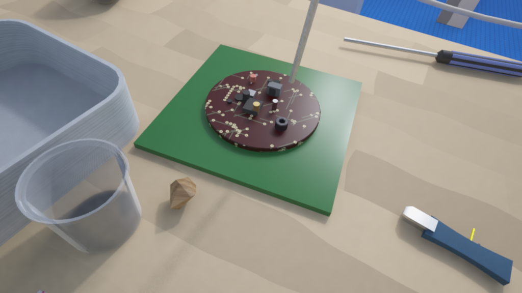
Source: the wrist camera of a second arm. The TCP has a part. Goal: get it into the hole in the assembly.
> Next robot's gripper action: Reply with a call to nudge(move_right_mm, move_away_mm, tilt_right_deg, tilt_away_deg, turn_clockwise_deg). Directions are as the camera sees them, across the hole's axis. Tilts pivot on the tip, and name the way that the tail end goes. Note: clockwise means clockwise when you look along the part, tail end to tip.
nudge(-1.2, 0.1, -5, 0, 3)
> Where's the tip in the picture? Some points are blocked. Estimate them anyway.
(291, 81)
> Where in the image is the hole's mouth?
(281, 120)
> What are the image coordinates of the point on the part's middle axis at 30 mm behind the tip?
(307, 26)
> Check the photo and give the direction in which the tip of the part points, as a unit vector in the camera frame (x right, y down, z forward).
[-0.16, 0.63, 0.76]
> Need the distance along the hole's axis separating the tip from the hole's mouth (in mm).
28.7 mm
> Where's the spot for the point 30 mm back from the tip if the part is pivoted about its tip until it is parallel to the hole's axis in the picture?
(301, 26)
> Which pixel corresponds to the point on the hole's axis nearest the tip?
(288, 81)
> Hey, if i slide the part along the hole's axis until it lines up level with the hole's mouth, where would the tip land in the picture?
(284, 121)
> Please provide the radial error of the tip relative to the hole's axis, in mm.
1.2 mm
